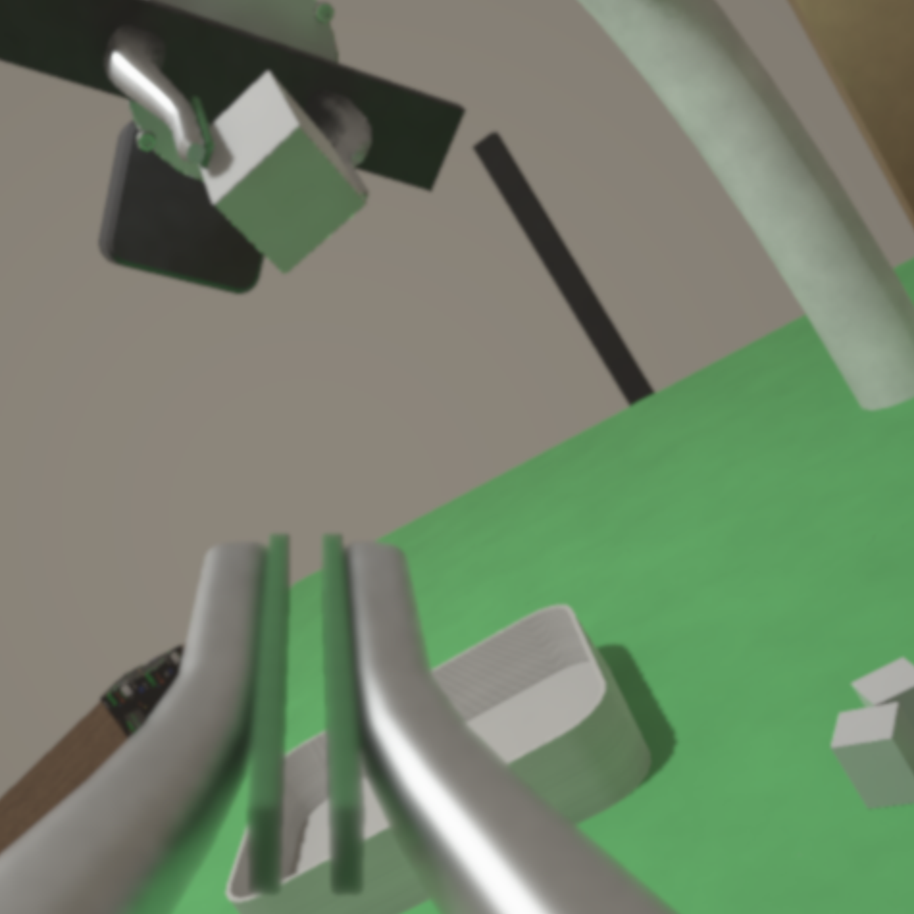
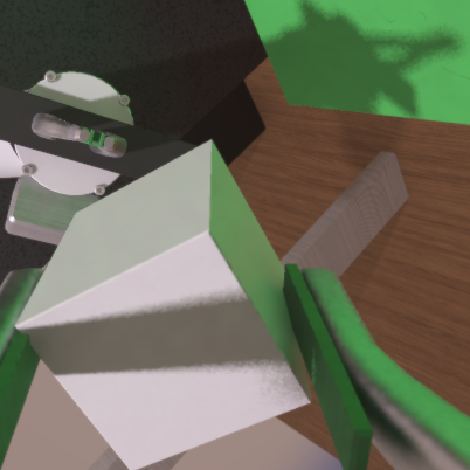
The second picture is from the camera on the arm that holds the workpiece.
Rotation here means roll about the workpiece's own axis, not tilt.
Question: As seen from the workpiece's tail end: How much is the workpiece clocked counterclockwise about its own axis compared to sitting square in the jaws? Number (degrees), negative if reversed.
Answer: 30

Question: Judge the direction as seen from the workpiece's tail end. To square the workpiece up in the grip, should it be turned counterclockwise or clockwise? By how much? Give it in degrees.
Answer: Clockwise, 30°
